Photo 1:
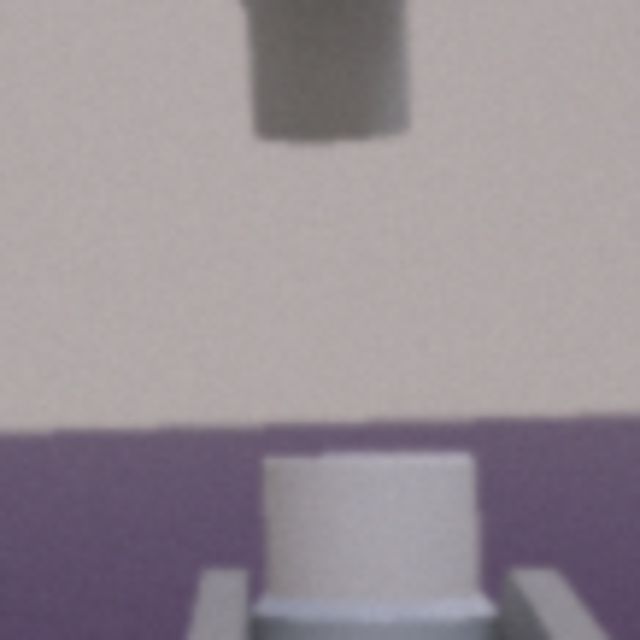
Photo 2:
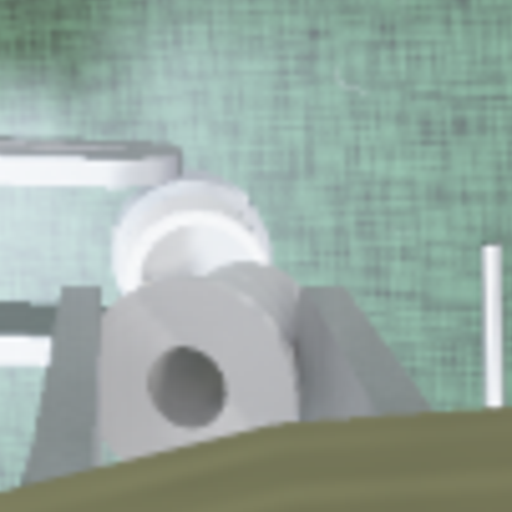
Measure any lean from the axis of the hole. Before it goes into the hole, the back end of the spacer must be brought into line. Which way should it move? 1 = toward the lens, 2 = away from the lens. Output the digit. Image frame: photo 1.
2
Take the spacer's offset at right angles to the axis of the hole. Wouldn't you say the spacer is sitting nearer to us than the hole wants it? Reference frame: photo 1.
No
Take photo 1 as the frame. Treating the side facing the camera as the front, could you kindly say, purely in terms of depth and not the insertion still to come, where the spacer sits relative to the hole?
Behind it
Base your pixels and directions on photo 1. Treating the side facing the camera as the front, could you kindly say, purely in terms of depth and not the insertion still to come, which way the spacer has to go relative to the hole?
Toward the front
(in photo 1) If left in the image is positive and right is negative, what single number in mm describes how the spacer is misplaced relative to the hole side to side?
+3 mm
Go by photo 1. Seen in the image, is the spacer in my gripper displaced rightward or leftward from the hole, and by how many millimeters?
Leftward, 3 mm
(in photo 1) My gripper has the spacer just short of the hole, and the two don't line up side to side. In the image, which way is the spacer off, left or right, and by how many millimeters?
Left, 3 mm
